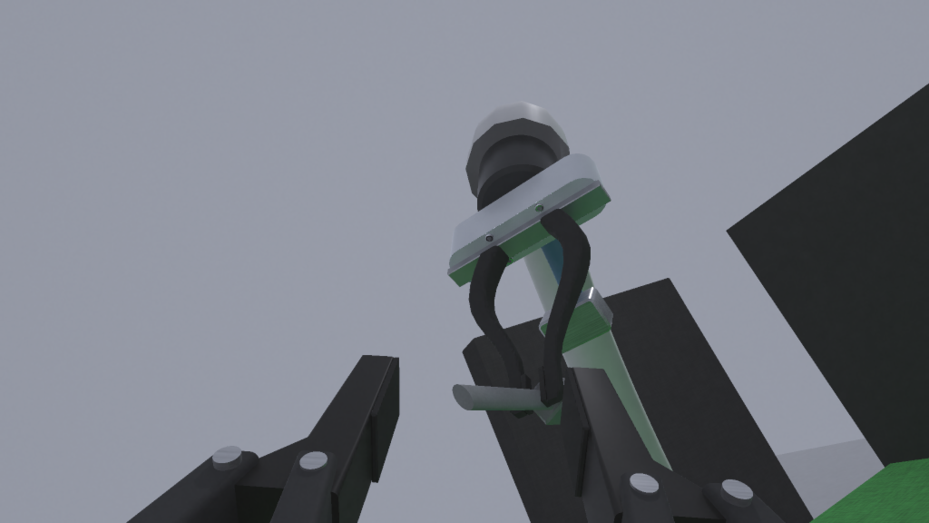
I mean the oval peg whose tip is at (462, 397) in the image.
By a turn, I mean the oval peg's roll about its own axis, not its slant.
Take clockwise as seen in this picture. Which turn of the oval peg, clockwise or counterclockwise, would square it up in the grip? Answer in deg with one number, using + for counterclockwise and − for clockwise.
-25.0
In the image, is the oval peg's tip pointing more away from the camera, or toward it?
toward
